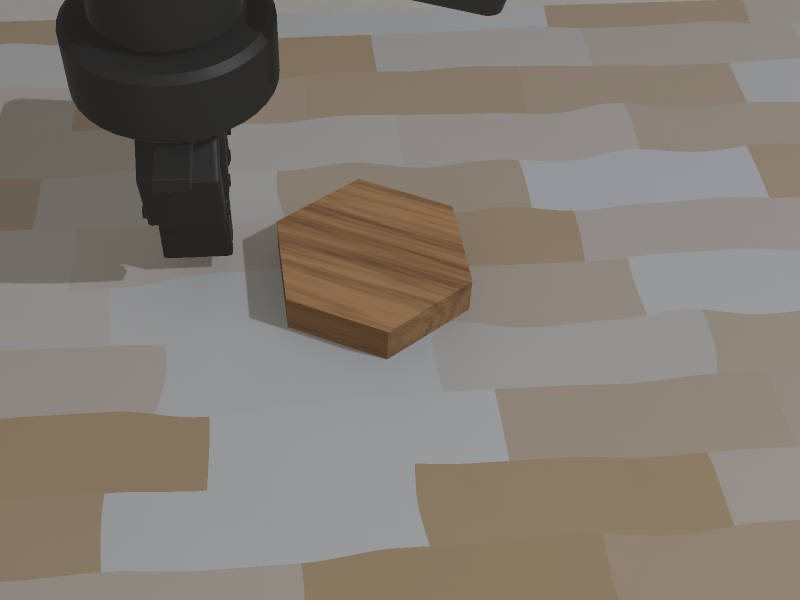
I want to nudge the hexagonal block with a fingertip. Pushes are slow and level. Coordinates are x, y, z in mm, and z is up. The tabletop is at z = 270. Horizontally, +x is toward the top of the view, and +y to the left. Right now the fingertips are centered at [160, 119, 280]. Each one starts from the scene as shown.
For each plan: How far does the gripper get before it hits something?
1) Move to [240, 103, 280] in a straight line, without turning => All the way
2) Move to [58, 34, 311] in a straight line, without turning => All the way
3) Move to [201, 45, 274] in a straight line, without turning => About 21 mm
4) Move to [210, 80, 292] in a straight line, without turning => All the way
